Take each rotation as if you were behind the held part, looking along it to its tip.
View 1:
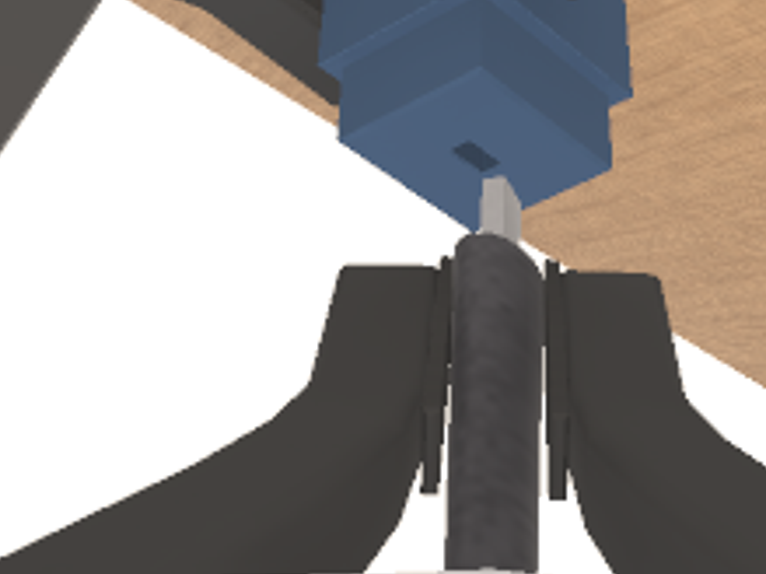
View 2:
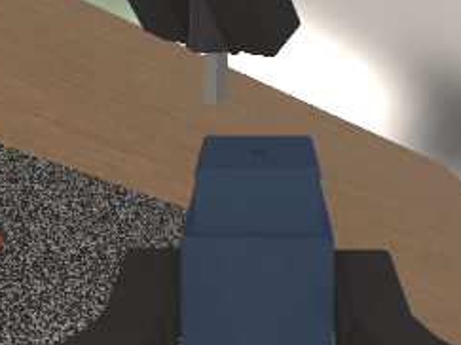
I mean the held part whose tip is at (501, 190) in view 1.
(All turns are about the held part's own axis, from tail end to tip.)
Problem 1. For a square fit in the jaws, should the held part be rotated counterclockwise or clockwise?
Clockwise
